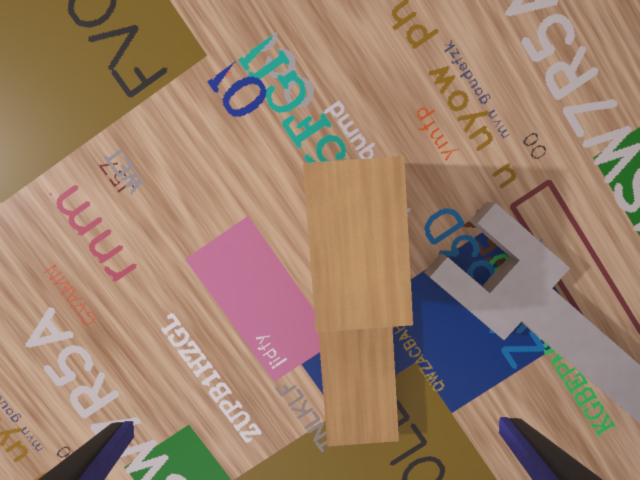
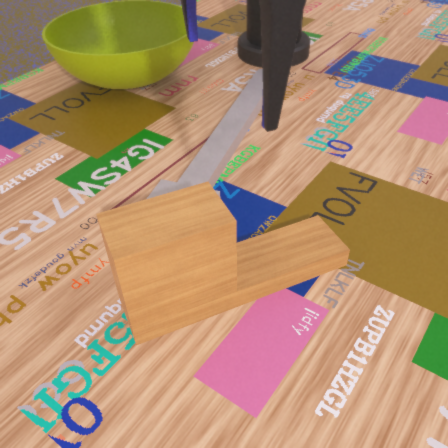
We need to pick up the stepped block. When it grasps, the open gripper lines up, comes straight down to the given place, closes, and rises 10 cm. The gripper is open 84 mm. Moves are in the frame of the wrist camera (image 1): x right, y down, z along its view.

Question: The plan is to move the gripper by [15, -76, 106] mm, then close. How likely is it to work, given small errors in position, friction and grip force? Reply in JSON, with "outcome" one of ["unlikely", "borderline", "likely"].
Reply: {"outcome": "likely"}
